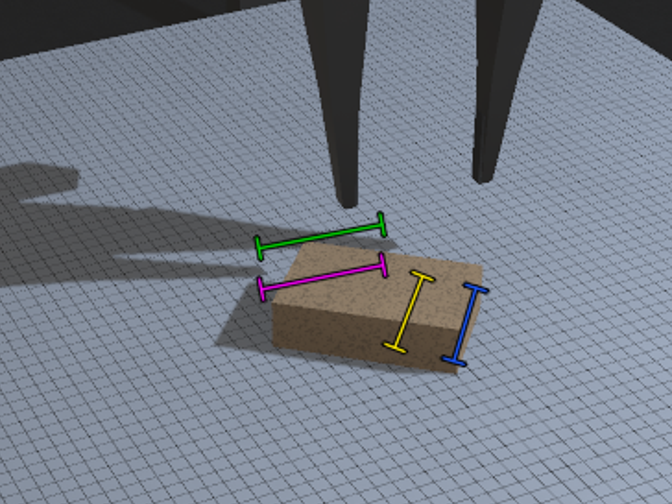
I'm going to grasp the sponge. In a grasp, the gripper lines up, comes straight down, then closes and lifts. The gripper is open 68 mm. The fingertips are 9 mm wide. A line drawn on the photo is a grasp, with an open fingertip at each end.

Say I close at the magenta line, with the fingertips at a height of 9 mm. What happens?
It slips out as the fingers close.
